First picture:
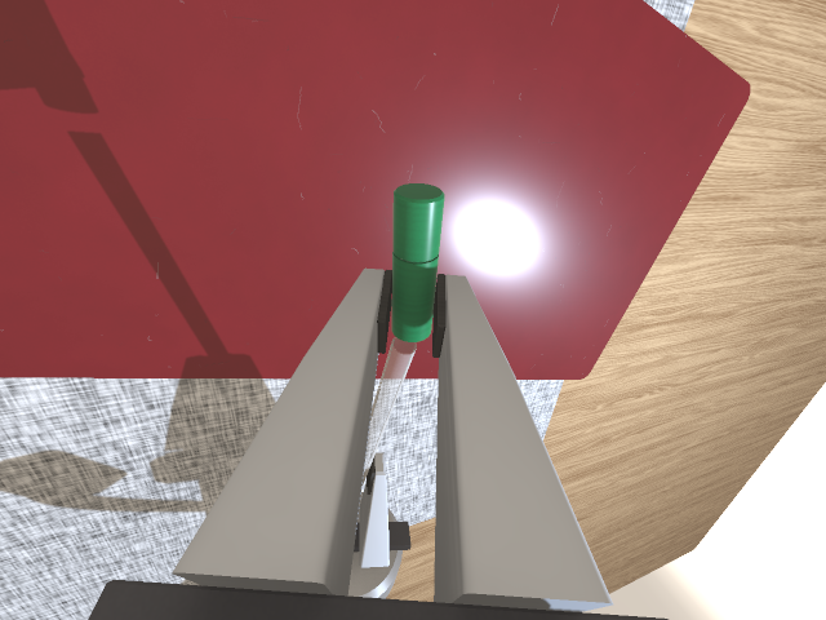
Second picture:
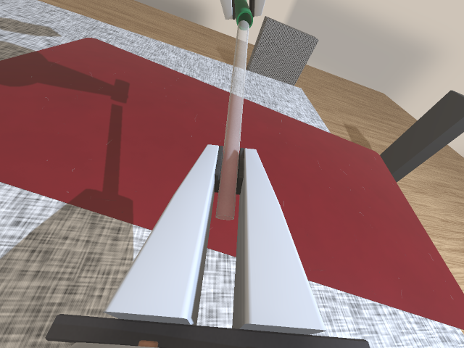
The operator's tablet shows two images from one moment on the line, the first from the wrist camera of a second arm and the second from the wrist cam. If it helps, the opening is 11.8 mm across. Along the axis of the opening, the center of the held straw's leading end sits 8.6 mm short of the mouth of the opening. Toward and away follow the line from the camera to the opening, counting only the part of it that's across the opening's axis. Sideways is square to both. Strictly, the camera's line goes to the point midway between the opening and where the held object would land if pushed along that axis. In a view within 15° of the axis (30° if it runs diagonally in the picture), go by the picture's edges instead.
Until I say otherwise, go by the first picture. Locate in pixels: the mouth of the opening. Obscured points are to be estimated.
[411, 328]
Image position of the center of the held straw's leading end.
[404, 344]
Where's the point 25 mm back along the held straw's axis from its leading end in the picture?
[392, 378]
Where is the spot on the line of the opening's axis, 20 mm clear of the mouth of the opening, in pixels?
[409, 367]
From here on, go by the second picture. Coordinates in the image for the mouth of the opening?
[244, 21]
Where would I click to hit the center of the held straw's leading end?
[243, 26]
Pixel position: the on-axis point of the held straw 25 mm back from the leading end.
[241, 46]
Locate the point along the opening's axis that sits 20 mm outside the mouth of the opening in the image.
[248, 30]
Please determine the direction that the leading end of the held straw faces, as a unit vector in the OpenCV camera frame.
[0.08, -0.91, 0.41]
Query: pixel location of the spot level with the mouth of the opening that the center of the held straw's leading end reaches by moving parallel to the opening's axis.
[242, 22]
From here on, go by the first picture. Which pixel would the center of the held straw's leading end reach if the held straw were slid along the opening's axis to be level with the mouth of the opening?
[405, 326]
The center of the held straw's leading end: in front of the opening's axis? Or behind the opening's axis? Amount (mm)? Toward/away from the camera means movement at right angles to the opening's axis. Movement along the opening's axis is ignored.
1.0 mm behind
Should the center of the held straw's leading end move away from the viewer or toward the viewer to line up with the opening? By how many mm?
1.0 mm toward
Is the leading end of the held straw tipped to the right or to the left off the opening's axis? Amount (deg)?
10.4 degrees right
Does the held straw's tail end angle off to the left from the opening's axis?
Yes
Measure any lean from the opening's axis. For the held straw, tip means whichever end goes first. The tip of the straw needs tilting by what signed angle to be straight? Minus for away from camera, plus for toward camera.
-10.0°
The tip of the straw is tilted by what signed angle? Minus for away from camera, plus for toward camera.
+10.0°
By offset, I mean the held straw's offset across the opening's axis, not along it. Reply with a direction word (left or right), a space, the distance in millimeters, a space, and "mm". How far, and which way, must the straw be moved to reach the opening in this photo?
right 2.3 mm
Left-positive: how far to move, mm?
-2.3 mm
